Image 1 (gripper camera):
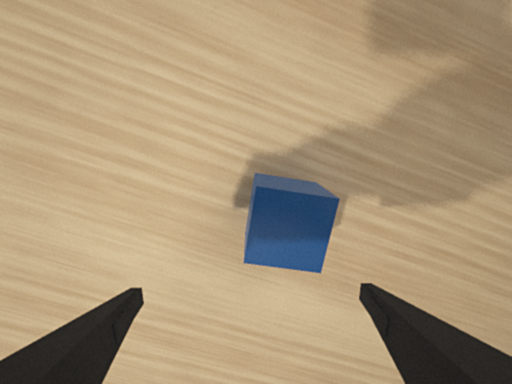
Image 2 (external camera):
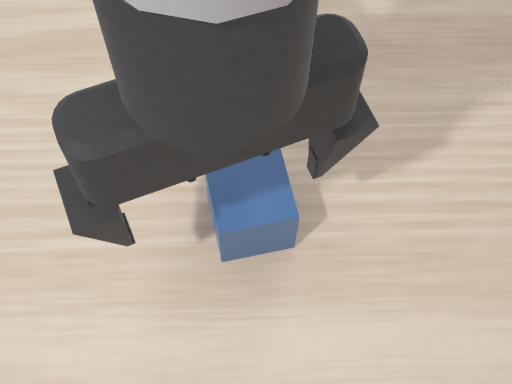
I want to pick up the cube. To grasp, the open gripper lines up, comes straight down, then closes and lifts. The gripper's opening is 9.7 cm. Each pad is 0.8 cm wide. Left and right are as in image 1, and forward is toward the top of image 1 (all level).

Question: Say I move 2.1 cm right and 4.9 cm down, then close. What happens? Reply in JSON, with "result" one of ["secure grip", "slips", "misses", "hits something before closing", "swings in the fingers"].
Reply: {"result": "secure grip"}

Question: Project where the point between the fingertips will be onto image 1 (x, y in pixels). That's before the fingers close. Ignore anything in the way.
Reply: (284, 243)
